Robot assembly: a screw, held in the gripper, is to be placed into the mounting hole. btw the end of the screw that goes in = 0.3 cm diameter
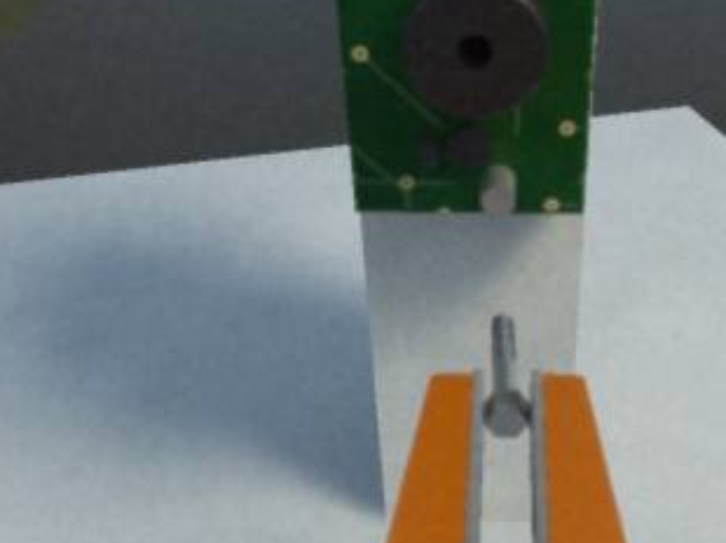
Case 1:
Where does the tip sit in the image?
(502,322)
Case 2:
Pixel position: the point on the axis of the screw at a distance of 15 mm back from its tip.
(506,402)
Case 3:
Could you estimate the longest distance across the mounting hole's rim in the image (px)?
36 px
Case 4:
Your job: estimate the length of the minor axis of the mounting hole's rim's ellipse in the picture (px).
34 px
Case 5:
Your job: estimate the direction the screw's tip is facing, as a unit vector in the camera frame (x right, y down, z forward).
[-0.03, -0.51, 0.86]
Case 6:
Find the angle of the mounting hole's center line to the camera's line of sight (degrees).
20°
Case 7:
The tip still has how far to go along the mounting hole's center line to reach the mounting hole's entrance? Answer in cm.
0.19 cm
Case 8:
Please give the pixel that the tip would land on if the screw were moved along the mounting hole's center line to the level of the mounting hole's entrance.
(502,313)
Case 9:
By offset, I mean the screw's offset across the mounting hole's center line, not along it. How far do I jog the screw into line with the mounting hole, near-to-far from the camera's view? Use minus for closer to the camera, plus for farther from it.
-35.0 mm
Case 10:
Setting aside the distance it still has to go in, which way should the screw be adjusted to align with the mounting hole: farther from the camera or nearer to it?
Nearer
